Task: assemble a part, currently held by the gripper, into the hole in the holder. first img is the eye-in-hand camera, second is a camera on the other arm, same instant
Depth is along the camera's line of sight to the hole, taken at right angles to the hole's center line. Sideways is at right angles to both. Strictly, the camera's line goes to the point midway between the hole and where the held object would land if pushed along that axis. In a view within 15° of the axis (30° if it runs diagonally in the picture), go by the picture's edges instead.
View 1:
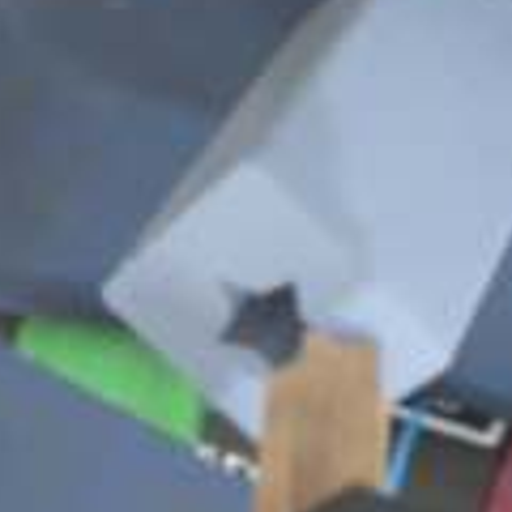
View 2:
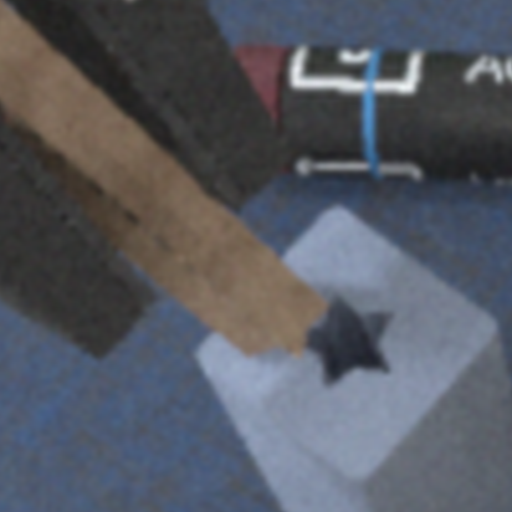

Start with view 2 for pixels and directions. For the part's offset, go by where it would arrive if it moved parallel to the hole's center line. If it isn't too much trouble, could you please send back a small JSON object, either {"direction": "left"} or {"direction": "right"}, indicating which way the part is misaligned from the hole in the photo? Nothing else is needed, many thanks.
{"direction": "left"}

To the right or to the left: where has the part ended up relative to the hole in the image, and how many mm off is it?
To the left, 5.7 mm

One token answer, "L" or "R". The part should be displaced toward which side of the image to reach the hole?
R

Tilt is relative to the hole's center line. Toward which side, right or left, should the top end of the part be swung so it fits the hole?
right

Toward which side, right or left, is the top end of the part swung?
left

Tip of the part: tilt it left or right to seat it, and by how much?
Left by 15.2°

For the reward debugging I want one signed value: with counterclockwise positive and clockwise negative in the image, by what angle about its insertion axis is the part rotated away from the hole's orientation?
-25.3°

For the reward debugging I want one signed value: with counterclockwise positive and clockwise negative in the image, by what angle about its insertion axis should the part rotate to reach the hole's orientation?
25.3°

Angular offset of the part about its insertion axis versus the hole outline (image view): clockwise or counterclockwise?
clockwise

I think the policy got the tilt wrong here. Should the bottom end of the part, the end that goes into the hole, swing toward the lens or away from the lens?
away

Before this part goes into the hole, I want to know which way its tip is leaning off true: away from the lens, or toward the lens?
Toward the lens

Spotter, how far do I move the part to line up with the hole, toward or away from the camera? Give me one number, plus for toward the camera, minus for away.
+4.6 mm

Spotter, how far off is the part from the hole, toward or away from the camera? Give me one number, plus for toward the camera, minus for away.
-4.6 mm

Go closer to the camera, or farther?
Closer.
